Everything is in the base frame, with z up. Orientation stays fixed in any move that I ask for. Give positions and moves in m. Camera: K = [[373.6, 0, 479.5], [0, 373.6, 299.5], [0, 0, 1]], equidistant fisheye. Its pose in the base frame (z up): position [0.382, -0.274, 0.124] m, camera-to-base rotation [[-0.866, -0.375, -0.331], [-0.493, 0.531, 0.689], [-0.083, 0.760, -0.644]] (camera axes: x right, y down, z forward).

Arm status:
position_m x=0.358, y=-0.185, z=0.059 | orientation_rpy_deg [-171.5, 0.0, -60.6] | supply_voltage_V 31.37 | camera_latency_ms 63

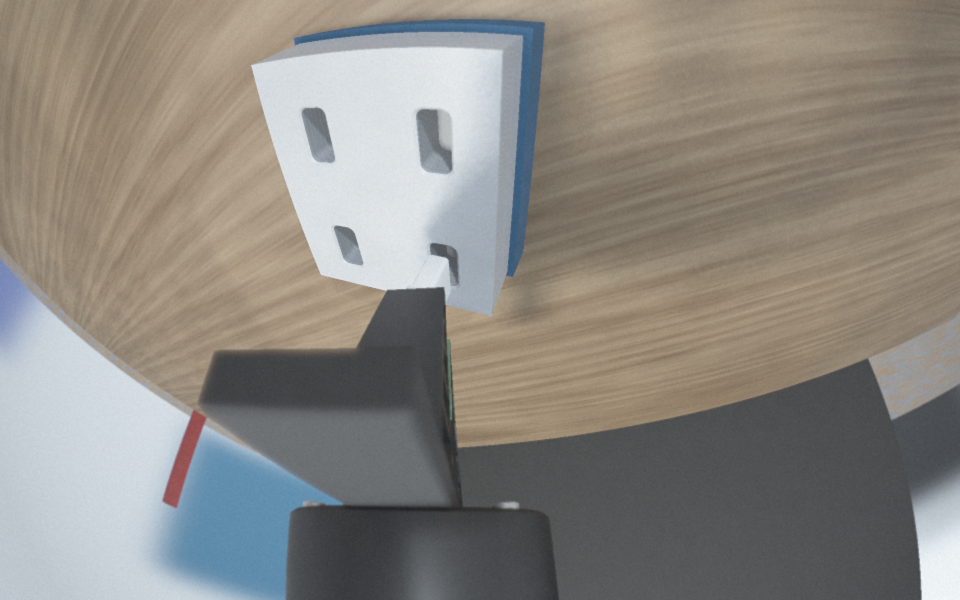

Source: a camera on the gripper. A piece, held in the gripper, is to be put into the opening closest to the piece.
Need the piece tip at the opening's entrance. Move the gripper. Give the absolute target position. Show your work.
Now at x=0.358, y=-0.185, z=0.059
Move by x=-0.001, y=0.000, z=-0.003
x: 0.358 - 0.001 = 0.357
y: -0.185 + 0.000 = -0.185
z: 0.059 - 0.003 = 0.056
Answer: x=0.357, y=-0.185, z=0.056
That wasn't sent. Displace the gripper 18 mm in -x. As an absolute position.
x=0.340, y=-0.185, z=0.059
